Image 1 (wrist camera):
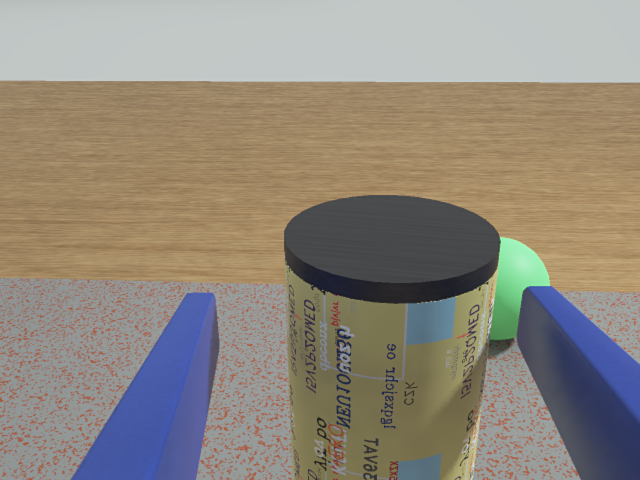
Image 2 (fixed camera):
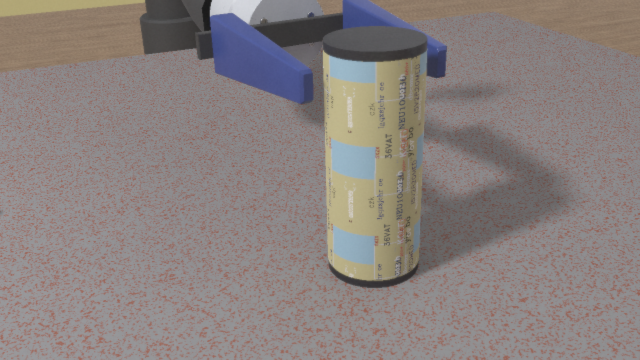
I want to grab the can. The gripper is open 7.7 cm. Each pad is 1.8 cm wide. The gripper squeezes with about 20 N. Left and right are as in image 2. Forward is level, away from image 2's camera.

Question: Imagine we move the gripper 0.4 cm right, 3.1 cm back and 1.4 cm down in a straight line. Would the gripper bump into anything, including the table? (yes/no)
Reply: no
